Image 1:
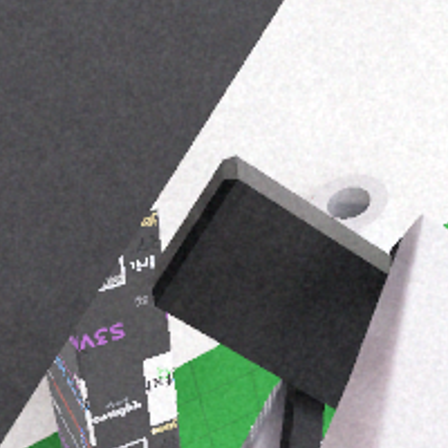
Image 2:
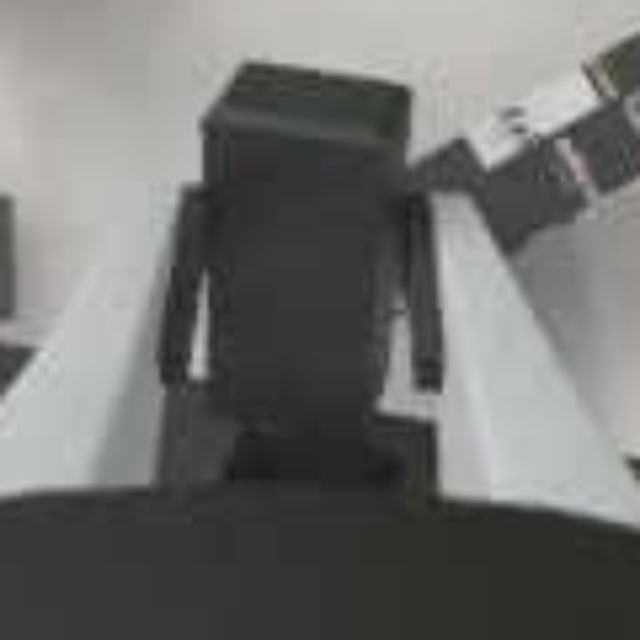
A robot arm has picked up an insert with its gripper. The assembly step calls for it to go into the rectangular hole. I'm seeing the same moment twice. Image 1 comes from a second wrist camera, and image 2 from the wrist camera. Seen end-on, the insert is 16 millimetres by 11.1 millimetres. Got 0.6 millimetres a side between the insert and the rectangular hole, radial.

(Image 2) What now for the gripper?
Move the insert 1.6 mm right and 4.1 mm towards the camera. Then push it straight in.
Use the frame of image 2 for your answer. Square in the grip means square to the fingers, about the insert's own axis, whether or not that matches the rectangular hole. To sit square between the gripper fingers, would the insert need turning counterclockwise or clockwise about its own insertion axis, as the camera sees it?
Counterclockwise
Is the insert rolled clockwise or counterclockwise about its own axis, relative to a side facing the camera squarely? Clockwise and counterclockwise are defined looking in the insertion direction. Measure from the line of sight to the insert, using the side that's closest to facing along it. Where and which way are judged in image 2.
Clockwise
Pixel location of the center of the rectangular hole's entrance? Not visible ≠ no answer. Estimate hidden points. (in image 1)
(117, 219)
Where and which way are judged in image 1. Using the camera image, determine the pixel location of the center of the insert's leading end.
(187, 223)
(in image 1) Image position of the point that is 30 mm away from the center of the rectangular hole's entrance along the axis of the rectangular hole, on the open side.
(357, 361)
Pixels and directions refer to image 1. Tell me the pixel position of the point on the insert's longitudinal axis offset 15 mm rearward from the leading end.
(305, 294)
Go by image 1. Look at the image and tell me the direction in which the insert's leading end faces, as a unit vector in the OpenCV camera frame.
[-0.81, -0.48, -0.33]
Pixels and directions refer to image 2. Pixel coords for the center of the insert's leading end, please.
(299, 402)
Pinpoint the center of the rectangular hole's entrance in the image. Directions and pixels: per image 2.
(312, 478)
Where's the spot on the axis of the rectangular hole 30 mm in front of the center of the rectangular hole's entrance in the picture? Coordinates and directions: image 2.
(324, 232)
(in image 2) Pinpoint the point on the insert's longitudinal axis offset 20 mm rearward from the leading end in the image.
(305, 239)
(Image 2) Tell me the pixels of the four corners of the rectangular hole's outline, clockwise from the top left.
(247, 424), (406, 454), (383, 538), (213, 504)
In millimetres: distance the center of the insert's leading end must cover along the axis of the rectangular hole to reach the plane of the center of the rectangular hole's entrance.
6.6 mm
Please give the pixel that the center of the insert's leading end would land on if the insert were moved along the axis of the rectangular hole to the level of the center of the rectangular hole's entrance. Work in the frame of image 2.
(297, 450)
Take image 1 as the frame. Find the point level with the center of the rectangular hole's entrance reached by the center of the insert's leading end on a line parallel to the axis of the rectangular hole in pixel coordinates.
(132, 189)
